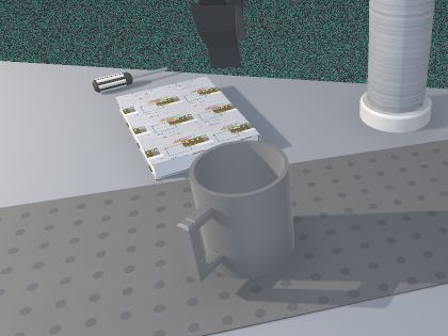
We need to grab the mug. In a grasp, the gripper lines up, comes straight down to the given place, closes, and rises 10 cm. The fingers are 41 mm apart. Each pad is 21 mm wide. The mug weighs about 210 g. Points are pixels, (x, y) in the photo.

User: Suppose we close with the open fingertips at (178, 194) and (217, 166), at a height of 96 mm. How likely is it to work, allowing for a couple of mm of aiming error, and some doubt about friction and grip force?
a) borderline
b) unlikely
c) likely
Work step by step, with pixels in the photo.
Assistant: Way in: clear.
Between the pads: nothing. They close 9 mm short of it.
Answer: b
